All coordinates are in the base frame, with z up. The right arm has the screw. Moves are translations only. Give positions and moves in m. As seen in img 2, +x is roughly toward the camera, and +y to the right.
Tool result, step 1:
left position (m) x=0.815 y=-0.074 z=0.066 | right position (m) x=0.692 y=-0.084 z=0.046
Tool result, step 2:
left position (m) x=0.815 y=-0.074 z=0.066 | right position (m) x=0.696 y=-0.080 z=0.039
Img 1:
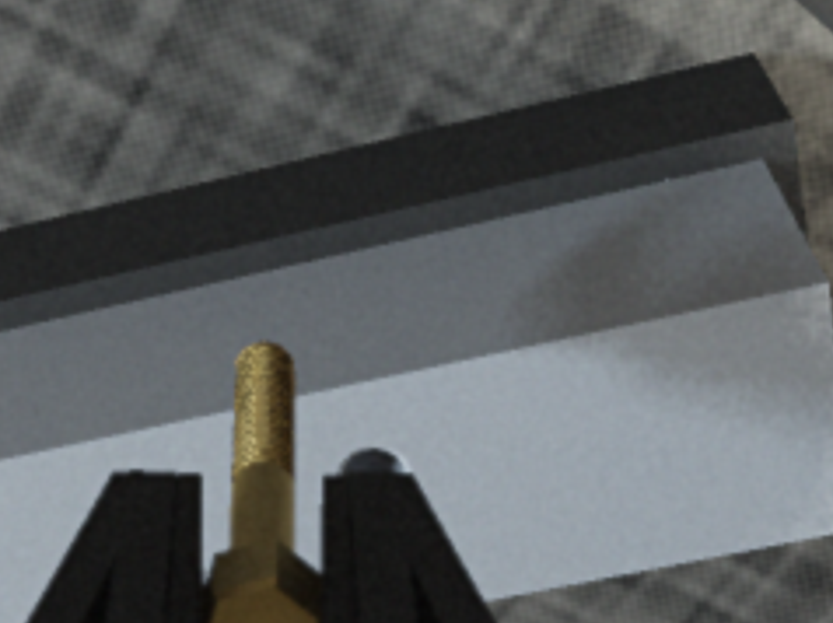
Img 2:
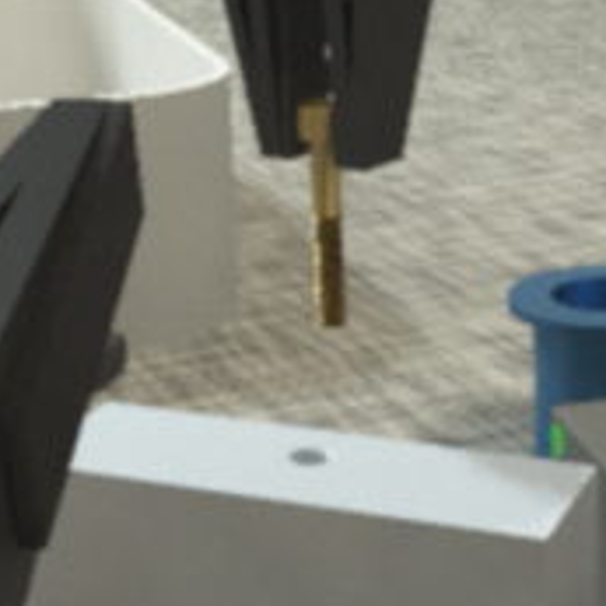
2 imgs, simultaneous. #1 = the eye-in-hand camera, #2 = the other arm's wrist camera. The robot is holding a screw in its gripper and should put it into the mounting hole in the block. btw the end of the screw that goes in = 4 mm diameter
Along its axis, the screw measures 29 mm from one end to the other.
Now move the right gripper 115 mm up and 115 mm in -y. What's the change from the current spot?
x=0.000 y=-0.115 z=0.115
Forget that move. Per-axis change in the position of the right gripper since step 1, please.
x=0.004 y=0.004 z=-0.007
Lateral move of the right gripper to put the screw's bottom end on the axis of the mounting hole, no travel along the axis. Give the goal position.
x=0.713 y=-0.084 z=0.039
